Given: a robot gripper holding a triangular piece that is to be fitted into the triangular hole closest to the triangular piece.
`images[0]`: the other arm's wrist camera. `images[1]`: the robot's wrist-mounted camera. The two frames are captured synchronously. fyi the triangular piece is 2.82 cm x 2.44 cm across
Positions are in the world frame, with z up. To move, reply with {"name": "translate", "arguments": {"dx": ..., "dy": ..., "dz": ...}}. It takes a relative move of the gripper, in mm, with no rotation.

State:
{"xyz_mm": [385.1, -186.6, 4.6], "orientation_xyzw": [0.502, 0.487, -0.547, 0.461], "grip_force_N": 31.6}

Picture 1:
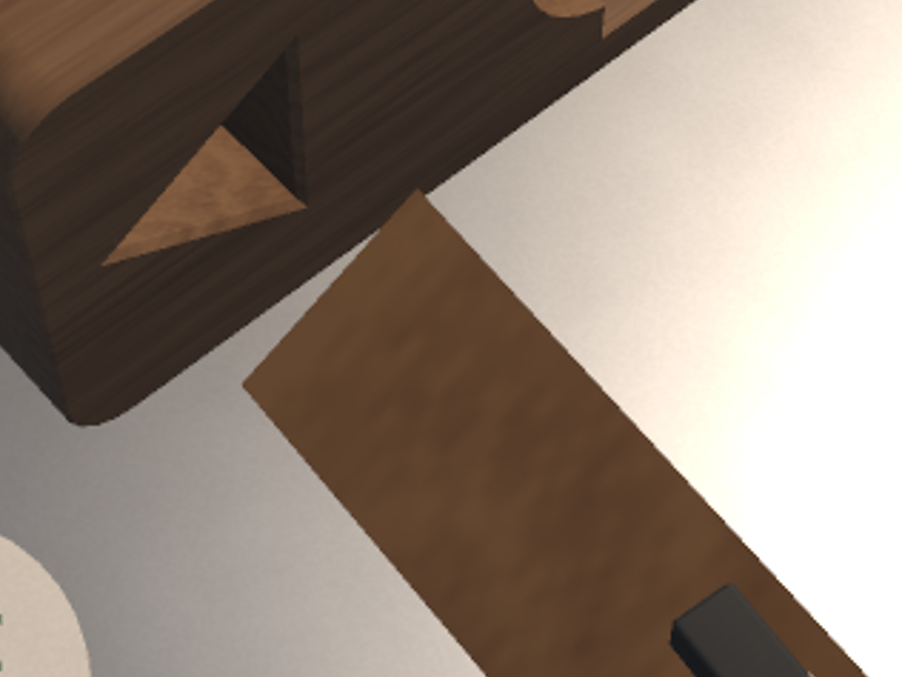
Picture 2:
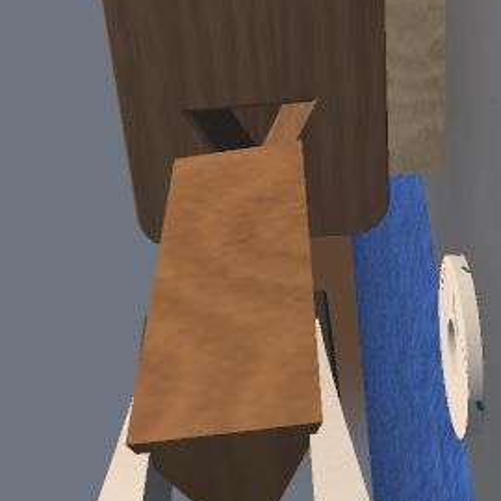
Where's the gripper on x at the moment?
385.1 mm
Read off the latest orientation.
[0.502, 0.487, -0.547, 0.461]
